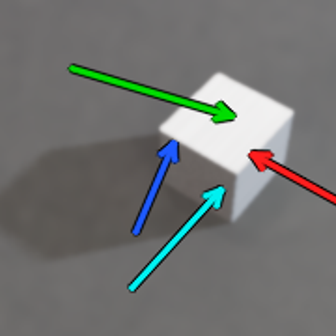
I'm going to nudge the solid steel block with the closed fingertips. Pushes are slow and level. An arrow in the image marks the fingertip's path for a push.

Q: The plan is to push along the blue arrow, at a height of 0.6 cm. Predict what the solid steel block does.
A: It slides, and turns clockwise by about 30° (seen from above).

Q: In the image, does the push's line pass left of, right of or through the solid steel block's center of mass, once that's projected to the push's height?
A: Left of it

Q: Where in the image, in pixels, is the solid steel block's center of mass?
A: [224, 146]

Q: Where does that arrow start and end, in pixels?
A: From [135, 232] to [173, 143]
